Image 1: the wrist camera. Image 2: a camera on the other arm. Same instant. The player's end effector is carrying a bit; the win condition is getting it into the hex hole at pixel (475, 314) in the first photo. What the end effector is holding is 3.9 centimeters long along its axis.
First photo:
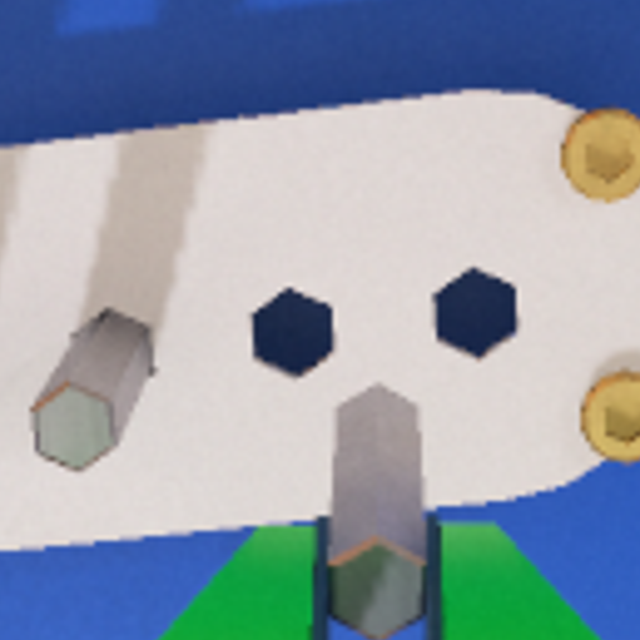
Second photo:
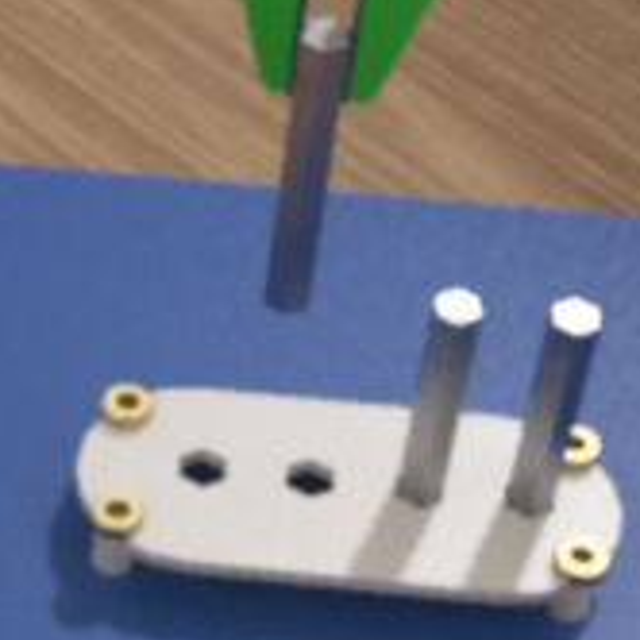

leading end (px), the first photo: (377, 428)
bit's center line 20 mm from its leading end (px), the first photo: (377, 503)
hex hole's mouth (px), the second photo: (202, 467)
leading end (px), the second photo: (286, 301)
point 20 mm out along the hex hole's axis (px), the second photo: (217, 355)
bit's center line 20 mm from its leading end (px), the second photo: (306, 169)
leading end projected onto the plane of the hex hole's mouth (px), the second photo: (262, 457)
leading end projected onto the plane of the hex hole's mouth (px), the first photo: (378, 363)
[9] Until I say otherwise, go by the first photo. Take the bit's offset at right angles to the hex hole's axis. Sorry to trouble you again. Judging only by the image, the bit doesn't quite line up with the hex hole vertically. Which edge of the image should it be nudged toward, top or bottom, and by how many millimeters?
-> Top, 3.8 mm
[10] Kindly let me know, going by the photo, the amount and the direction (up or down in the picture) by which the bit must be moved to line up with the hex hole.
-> Up, 3.8 mm
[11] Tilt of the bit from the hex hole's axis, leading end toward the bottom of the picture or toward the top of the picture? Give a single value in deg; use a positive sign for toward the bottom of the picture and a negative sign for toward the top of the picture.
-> -3
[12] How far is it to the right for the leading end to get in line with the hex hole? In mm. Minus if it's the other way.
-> 7.0
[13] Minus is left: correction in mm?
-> 7.0 mm
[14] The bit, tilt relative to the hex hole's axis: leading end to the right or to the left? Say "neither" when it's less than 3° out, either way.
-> neither
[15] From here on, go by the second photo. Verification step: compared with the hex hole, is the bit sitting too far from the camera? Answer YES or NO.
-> YES
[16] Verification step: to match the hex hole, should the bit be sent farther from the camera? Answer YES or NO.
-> NO
